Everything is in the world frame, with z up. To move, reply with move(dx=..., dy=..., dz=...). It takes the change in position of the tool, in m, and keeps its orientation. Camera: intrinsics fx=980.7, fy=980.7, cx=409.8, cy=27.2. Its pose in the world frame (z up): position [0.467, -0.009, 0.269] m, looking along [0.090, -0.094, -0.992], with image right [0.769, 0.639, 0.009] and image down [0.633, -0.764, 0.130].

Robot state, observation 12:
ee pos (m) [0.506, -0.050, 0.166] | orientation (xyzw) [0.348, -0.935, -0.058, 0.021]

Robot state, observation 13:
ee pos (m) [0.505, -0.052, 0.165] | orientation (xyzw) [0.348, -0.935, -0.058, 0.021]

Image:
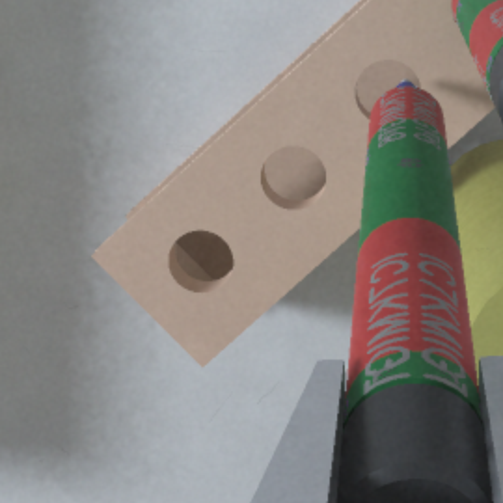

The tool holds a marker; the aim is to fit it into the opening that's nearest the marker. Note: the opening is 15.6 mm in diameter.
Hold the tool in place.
move(dx=0.000, dy=0.000, dz=0.000)
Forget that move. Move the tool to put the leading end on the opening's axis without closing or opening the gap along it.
move(dx=-0.001, dy=-0.005, dz=0.000)
